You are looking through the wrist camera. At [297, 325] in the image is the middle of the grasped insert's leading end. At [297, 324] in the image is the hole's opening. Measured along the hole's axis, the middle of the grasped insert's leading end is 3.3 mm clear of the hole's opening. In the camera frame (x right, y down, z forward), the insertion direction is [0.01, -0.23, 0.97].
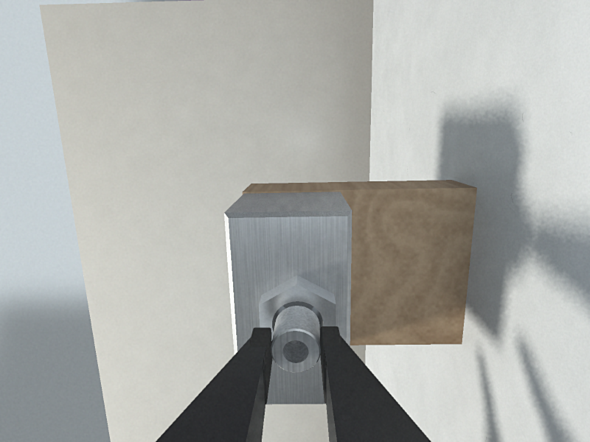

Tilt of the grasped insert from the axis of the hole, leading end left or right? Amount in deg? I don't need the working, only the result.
Right, 1.0 deg

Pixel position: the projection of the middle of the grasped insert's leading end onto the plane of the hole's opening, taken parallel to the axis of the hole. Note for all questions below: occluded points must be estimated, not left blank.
[297, 321]

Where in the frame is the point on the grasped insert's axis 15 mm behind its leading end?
[295, 350]

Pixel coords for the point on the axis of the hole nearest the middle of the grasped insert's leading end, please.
[297, 329]

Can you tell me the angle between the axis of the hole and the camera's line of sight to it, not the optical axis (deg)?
30.4 deg

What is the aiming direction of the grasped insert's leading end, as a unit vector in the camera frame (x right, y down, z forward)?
[0.03, -0.24, 0.97]

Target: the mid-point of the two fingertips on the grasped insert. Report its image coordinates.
[296, 343]

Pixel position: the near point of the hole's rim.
[298, 301]

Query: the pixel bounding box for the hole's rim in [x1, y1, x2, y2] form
[272, 301, 323, 347]

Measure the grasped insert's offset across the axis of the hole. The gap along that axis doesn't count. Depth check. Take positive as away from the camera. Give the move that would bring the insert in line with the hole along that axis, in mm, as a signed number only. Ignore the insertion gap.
+1.6
